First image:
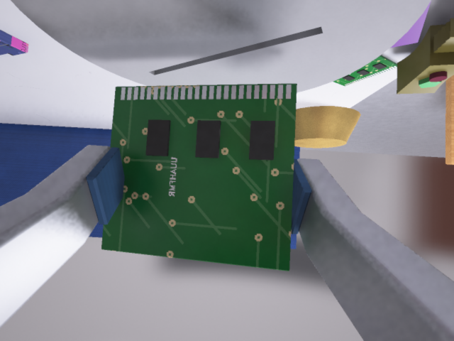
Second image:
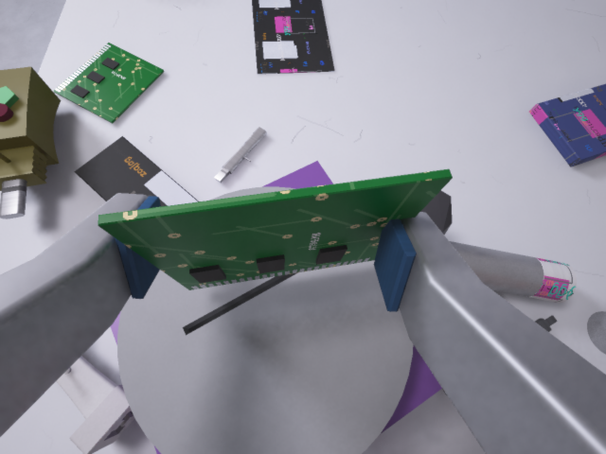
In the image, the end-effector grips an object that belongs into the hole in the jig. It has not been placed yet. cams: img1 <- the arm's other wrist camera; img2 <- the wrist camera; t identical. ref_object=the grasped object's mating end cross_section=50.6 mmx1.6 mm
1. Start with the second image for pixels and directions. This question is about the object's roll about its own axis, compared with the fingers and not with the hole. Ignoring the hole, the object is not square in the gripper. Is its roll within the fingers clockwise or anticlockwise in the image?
Anticlockwise

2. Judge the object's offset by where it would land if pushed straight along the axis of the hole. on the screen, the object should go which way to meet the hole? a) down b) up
a

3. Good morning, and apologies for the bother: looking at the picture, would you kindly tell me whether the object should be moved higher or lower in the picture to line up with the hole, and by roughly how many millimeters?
Lower, by 2.1 mm

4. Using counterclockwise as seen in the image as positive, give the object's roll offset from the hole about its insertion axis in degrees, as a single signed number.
-20

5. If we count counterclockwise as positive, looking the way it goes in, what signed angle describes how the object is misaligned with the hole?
-20°

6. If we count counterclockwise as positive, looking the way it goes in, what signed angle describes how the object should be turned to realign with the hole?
20°

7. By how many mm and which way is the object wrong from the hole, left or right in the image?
4.8 mm right
